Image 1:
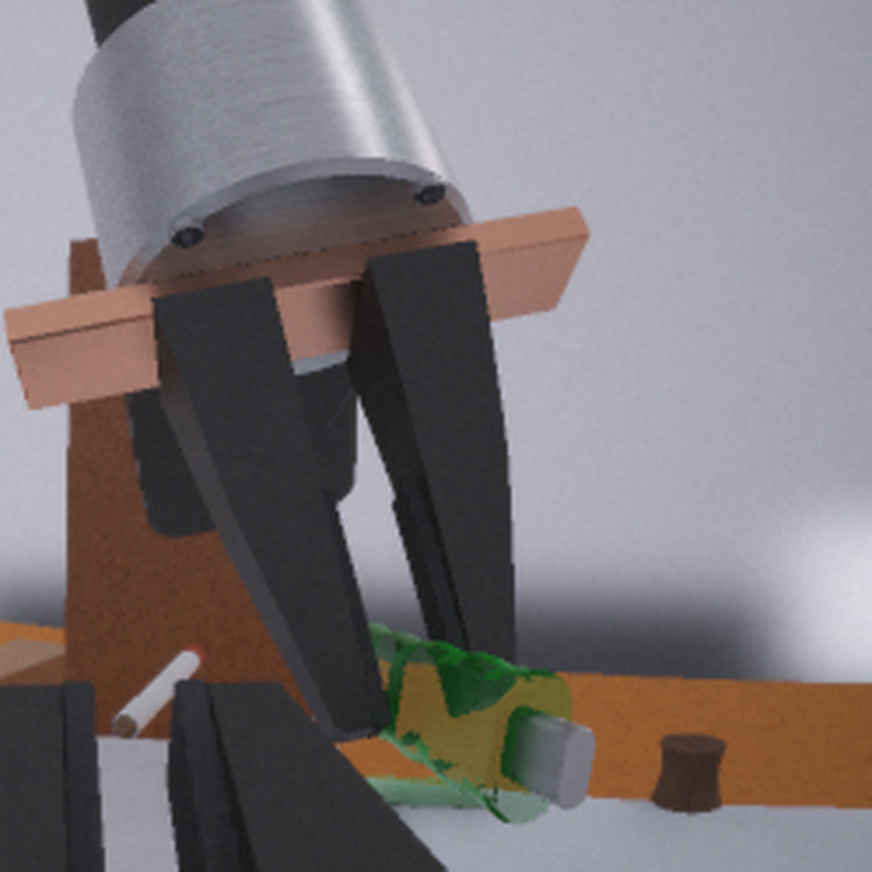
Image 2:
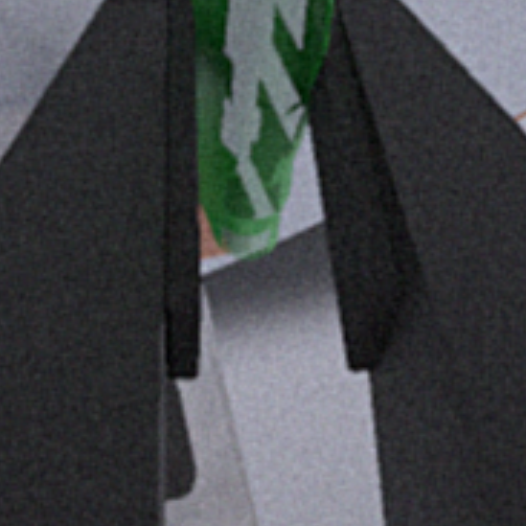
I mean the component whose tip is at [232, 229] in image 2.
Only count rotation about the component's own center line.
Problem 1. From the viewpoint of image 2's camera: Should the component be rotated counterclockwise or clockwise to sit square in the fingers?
Clockwise
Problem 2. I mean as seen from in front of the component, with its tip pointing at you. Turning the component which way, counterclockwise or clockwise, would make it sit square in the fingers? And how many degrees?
Counterclockwise, 19.4°
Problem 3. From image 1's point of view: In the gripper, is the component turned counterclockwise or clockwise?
Clockwise
